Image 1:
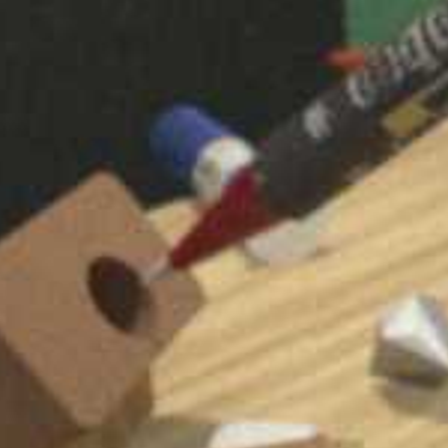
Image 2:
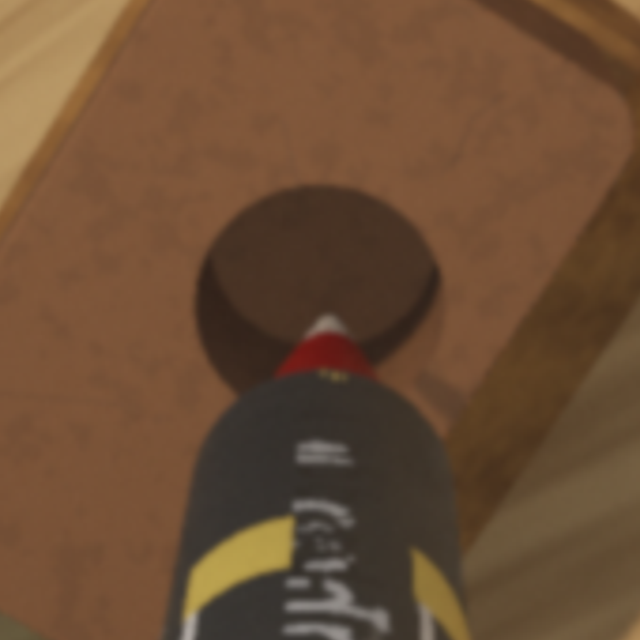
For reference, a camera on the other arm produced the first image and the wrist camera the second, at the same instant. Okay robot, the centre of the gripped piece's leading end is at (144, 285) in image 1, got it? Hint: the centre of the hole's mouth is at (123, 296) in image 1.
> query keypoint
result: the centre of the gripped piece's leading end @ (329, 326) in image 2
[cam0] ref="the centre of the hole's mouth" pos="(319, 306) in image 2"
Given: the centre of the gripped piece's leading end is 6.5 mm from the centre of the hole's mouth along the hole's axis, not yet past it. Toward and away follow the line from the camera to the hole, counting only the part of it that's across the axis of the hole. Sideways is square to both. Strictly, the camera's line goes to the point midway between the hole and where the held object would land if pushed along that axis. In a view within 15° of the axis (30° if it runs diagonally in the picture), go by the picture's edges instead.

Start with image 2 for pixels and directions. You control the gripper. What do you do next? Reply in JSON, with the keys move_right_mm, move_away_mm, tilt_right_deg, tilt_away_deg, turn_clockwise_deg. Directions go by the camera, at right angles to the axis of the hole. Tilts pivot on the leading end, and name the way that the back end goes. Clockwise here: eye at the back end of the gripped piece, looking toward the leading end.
{"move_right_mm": -0.9, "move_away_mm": 0.0, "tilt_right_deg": 0, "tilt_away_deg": 0, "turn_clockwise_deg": 0}
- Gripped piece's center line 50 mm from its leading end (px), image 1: (300, 169)
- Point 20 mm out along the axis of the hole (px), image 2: (316, 372)
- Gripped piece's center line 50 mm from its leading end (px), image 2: (321, 525)
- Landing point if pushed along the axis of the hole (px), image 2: (330, 306)
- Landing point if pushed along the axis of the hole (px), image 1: (126, 298)
